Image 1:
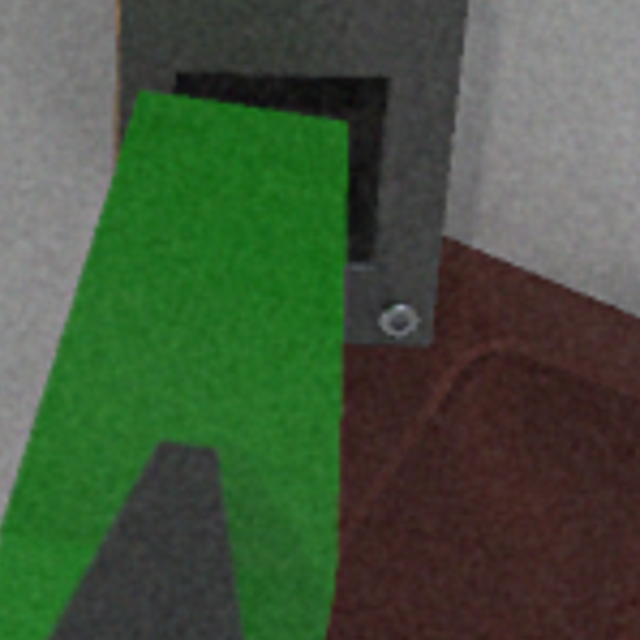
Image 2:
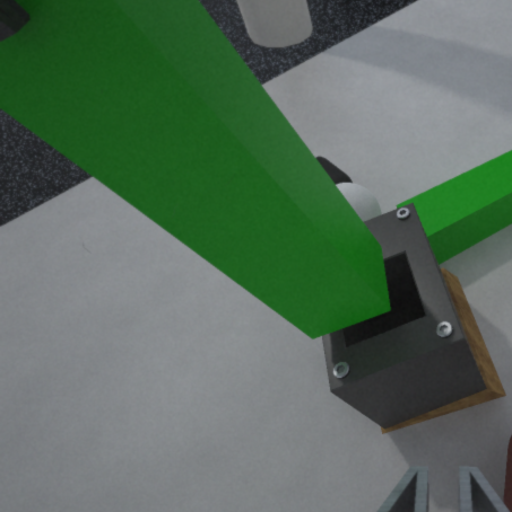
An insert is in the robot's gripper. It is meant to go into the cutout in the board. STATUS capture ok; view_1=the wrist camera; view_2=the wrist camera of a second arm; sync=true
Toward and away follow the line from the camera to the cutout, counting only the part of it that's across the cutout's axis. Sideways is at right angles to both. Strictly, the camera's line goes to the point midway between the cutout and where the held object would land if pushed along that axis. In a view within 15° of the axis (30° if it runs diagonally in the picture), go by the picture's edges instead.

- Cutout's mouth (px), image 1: (276, 173)
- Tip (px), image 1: (230, 202)
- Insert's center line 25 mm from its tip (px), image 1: (217, 278)
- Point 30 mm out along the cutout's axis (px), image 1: (287, 274)
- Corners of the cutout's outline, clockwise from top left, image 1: (175, 73), (389, 80), (372, 266), (169, 261)
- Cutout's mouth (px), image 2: (376, 296)
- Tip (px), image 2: (348, 290)
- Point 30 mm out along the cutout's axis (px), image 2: (343, 250)
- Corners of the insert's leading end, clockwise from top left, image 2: (312, 273), (381, 246), (390, 310), (312, 339)
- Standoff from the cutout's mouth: 9.6 mm
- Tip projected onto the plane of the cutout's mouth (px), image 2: (358, 303)
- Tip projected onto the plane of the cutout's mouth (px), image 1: (228, 171)
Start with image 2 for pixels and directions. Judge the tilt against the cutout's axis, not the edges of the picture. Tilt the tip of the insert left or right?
Left
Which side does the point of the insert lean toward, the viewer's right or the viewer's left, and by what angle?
The viewer's right, 4°
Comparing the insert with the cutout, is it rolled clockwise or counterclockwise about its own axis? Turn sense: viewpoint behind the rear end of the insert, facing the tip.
Clockwise
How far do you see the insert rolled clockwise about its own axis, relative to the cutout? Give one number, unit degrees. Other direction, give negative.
5
